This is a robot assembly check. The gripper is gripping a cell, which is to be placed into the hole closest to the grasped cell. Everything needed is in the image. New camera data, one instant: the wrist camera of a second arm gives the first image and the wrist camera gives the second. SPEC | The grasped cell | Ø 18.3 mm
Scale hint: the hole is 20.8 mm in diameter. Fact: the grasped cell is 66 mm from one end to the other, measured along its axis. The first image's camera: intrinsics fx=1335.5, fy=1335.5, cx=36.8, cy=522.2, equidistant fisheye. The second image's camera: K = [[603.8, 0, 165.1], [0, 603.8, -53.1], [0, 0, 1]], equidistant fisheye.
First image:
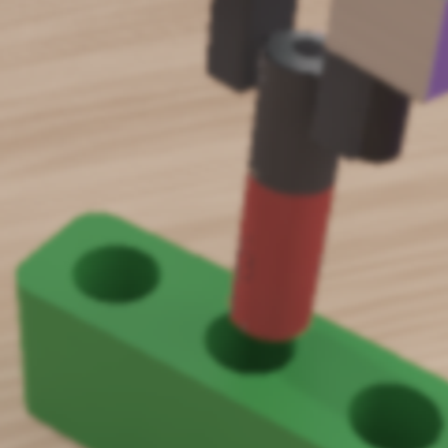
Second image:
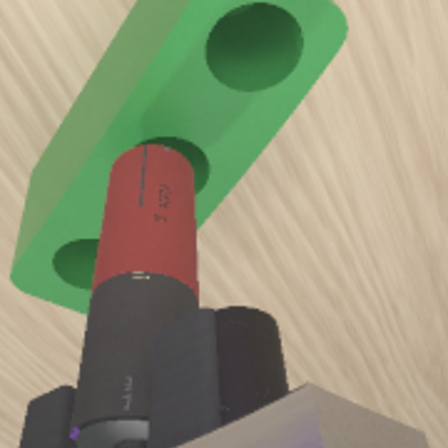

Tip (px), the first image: (270, 313)
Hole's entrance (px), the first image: (250, 341)
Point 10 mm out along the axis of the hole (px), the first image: (254, 308)
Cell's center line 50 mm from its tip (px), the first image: (299, 117)
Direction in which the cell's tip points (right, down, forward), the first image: [0.00, 0.66, 0.75]
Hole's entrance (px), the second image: (164, 172)
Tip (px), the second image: (152, 177)
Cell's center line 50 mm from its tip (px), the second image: (141, 365)
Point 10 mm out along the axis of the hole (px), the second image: (167, 201)
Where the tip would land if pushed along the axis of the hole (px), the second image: (151, 160)
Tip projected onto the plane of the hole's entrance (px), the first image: (268, 333)
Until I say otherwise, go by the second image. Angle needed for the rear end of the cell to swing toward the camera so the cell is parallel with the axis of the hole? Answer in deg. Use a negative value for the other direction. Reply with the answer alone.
-2
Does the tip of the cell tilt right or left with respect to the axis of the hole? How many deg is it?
Right, 4 deg
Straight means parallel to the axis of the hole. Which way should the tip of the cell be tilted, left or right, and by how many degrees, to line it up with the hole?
Left, 4 degrees
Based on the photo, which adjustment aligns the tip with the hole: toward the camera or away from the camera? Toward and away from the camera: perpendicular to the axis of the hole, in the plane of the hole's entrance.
Away
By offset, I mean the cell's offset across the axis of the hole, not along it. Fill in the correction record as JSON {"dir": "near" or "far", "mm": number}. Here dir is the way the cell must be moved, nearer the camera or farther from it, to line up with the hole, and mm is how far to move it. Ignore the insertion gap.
{"dir": "far", "mm": 4}
